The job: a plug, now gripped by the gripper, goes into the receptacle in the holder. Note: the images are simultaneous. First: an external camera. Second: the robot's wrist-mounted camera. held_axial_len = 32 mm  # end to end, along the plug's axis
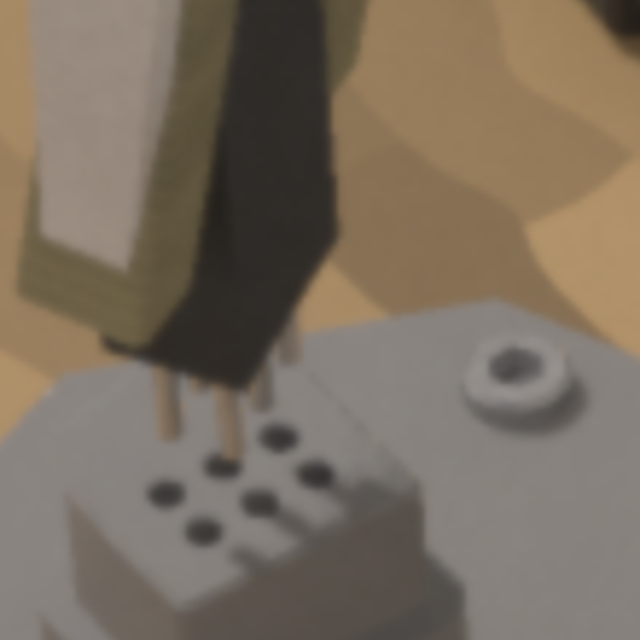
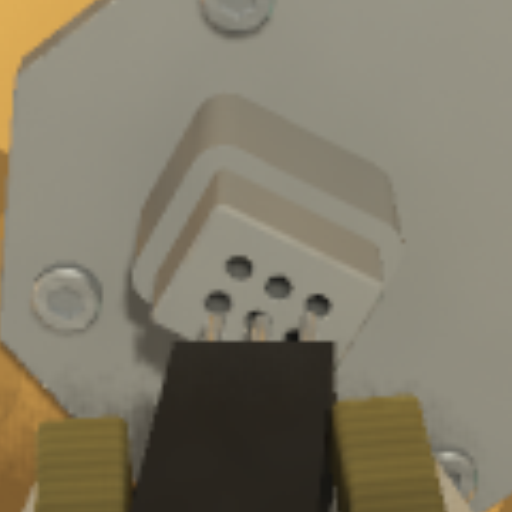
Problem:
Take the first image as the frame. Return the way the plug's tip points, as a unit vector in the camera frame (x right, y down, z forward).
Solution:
[0.04, 0.65, 0.76]
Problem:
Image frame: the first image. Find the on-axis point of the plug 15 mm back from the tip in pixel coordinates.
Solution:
(212,193)
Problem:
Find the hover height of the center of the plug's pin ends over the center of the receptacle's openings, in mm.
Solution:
7 mm
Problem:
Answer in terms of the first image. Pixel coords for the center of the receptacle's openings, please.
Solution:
(242,483)
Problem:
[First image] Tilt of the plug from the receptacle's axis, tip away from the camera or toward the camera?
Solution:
away
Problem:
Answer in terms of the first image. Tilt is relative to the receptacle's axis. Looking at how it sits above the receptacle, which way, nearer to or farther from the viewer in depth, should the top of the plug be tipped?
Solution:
Away from the viewer
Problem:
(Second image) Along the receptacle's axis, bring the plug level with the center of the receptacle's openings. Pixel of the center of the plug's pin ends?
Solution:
(264,304)
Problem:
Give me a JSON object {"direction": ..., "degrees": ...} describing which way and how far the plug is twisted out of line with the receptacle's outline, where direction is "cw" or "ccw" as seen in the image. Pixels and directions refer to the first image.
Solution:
{"direction": "ccw", "degrees": 31}
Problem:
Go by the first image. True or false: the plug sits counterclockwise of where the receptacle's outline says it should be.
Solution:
True.
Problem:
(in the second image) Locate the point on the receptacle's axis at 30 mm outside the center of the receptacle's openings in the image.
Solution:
(269,500)
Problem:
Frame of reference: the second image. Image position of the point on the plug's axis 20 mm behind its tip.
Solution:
(241,480)
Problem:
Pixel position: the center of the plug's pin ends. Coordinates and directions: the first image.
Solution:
(230,393)
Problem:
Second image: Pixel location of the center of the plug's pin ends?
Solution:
(264,340)
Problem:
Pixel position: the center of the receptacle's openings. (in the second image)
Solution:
(267,306)
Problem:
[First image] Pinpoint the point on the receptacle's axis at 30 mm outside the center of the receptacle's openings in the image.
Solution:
(210,43)
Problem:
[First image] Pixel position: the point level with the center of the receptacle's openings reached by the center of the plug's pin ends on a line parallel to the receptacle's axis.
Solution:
(237,485)
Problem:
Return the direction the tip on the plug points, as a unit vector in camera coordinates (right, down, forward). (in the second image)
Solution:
[0.07, -0.24, 0.97]
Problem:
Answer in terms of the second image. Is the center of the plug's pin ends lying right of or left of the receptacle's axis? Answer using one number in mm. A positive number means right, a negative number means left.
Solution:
0
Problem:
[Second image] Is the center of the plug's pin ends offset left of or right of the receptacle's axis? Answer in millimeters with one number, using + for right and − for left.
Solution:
0
